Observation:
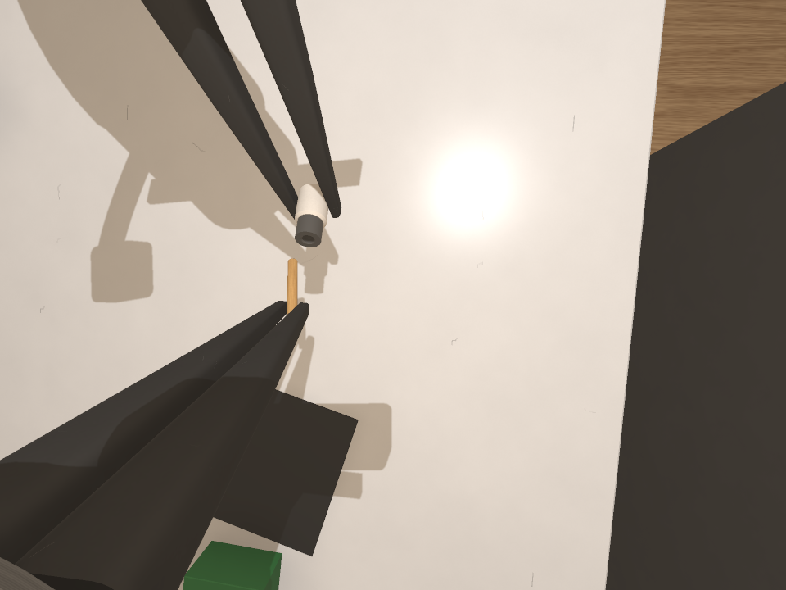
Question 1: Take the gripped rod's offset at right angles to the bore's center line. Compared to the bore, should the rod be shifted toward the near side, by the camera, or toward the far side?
Toward the near side, 19.7 mm.
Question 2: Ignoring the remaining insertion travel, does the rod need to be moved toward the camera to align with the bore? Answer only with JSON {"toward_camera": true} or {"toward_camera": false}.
{"toward_camera": true}
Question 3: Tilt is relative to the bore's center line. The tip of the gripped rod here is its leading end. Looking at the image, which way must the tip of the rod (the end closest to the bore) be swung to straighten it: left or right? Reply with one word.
right
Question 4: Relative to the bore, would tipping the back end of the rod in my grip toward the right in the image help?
No
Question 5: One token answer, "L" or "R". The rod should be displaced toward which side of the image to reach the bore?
R
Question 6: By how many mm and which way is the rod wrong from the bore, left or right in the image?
5.6 mm left
